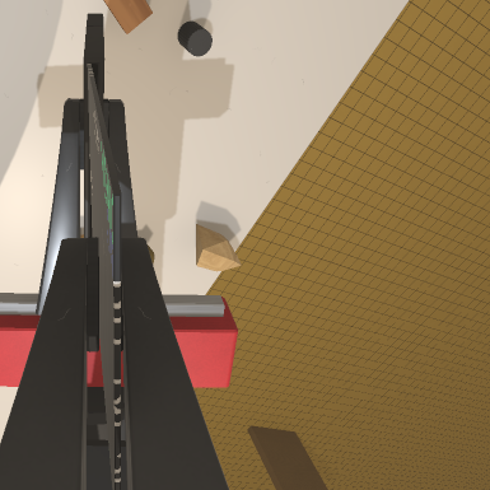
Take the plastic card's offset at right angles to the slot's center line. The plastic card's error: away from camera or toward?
Toward the camera.
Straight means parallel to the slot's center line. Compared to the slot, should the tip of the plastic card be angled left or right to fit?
Right.
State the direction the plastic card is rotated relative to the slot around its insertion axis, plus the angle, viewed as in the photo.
counterclockwise, 2°
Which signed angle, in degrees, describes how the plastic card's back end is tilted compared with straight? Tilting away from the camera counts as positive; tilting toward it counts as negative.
-7°
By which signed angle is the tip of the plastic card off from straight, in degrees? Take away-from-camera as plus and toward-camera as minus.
+7°
